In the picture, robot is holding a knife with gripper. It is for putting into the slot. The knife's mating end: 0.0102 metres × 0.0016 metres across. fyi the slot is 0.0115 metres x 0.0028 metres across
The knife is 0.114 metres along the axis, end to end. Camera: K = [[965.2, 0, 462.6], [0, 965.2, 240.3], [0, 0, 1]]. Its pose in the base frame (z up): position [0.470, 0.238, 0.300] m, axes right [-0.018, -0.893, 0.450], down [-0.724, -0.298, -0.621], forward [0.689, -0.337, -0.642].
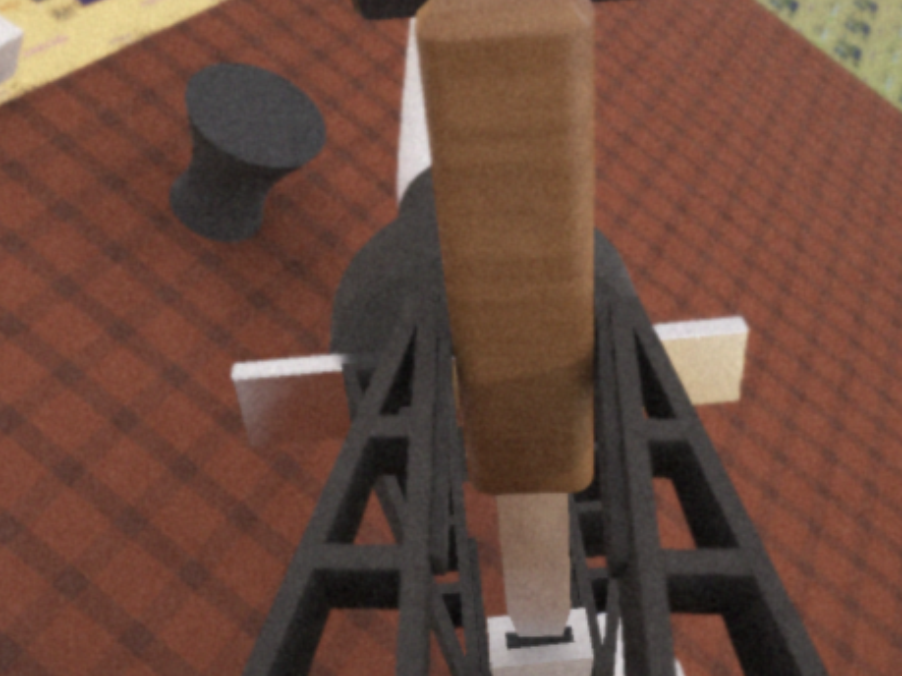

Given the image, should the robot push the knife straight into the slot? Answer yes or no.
No. Swing the knife's rear end 3.4° right and 9.0° towards the camera, pivoting on its tip. Roll it 6.1° counterclockwise, as seen from its rear end. Then slide it straight in.

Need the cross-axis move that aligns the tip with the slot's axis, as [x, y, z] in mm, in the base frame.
[0.1, 0.1, 0.0]

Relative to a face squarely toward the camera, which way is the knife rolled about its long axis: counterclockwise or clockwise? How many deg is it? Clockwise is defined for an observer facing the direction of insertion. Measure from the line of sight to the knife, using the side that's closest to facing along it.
Clockwise, 1.2°

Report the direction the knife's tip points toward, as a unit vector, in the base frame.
[-0.15, -0.51, -0.85]

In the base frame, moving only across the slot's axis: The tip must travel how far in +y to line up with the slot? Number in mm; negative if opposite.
0.1

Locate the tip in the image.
(540, 634)

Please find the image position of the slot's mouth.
(539, 637)

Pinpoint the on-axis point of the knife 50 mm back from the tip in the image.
(528, 437)

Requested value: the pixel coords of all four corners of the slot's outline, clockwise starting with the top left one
(504, 632), (571, 625), (574, 642), (506, 649)

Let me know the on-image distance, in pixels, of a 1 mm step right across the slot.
5.9

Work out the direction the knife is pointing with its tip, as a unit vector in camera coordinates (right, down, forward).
[0.08, 0.79, 0.61]

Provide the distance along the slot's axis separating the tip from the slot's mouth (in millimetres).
1.7 mm

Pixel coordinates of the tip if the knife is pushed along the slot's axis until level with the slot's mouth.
(540, 637)

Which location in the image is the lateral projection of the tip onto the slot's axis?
(539, 633)
